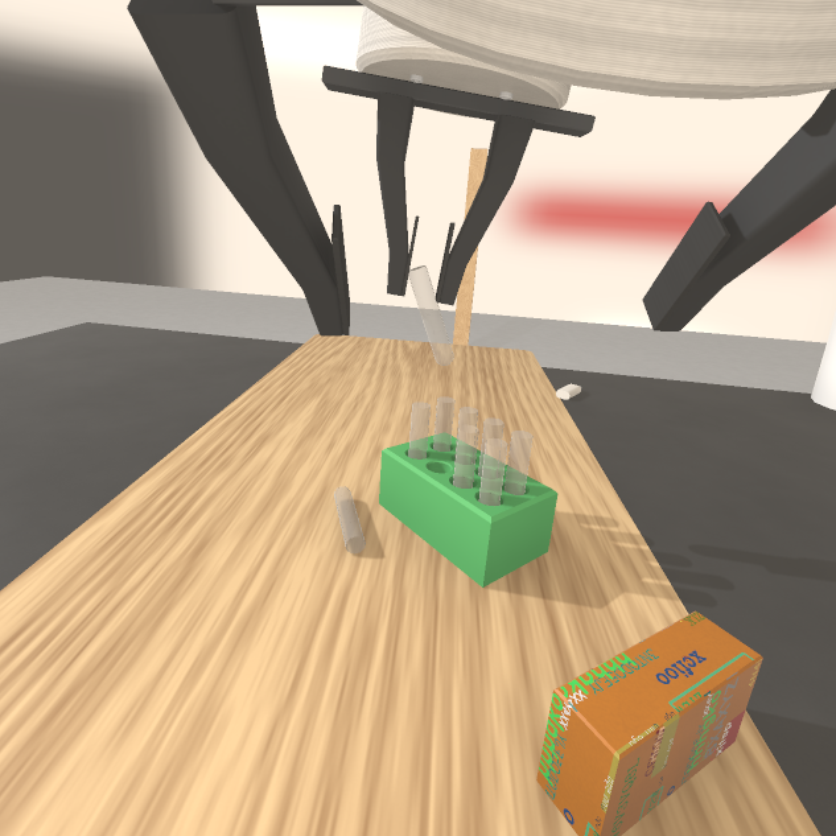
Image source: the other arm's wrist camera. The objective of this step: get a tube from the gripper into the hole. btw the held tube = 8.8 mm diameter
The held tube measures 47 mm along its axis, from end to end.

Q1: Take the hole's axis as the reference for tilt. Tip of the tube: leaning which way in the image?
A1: Right
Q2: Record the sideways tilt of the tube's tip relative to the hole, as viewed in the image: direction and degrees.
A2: Right, 21°
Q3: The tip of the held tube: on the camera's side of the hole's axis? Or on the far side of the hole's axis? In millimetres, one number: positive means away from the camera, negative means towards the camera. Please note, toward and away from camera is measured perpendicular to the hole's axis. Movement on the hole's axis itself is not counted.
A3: 10
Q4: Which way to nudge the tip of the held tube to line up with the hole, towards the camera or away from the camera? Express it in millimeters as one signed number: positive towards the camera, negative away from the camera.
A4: 10
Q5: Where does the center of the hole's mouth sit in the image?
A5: (439, 466)
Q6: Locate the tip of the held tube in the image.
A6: (446, 364)
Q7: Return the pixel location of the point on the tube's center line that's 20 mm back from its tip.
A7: (434, 324)
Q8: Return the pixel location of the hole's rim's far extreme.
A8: (439, 461)
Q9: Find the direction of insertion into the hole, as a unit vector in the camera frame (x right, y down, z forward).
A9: [-0.06, 0.96, 0.29]
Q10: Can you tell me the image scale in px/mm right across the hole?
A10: 2.1
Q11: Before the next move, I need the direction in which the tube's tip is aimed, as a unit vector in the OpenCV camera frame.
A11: [0.31, 0.91, 0.27]
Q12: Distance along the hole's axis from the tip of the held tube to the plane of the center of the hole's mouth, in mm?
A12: 47 mm
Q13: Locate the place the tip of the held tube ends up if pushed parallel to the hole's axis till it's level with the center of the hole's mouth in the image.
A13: (438, 456)
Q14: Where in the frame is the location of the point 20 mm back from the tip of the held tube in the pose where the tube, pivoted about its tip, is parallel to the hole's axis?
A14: (450, 322)
